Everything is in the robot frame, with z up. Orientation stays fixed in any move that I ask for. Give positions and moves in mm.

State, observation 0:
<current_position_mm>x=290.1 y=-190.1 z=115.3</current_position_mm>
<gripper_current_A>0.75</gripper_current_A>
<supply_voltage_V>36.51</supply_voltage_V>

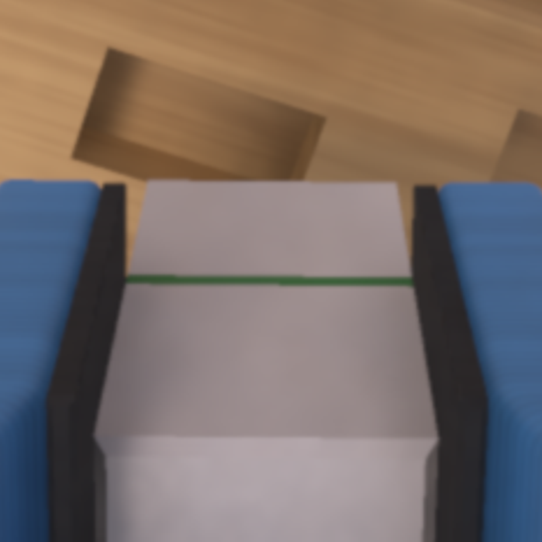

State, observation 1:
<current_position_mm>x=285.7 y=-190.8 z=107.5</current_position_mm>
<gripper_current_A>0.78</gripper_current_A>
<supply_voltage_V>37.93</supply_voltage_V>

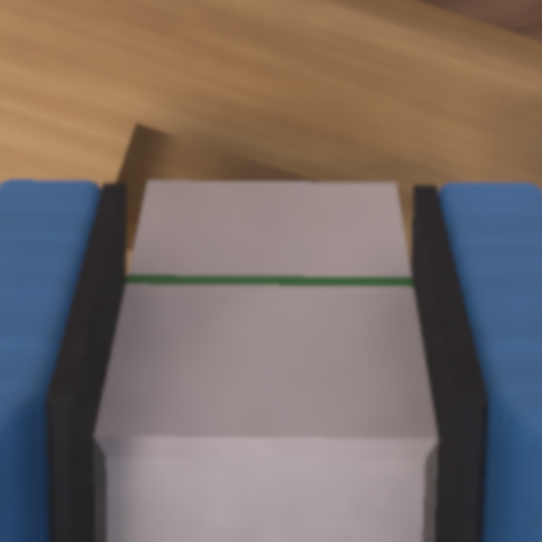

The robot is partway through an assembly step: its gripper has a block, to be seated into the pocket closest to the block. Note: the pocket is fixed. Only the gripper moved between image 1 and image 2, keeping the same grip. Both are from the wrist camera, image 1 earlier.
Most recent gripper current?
0.78 A

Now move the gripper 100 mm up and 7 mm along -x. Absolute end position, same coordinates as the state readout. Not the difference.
x=278.7 y=-190.8 z=207.5

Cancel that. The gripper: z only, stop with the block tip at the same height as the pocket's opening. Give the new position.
x=285.7 y=-190.8 z=100.5
